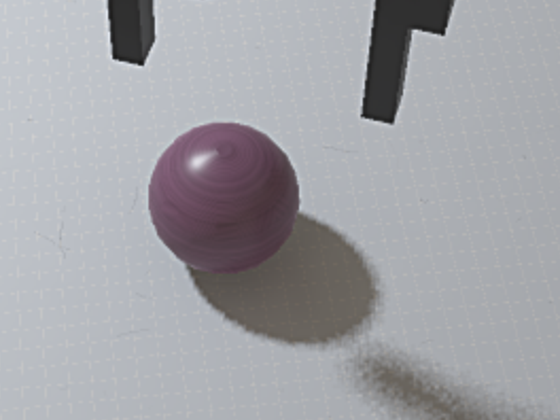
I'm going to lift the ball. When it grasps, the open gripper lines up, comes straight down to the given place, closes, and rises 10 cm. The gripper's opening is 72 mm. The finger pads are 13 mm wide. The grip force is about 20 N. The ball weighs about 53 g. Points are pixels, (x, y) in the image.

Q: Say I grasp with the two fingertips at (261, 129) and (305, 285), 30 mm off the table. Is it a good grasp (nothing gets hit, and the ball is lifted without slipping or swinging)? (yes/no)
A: no
